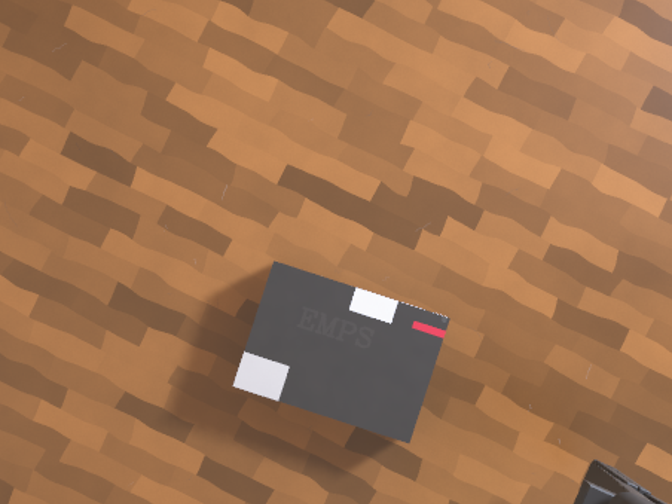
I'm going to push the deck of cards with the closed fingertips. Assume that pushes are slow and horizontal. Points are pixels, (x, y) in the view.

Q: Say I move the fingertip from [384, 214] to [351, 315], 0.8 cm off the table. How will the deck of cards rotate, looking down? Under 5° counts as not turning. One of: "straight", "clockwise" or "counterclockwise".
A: straight
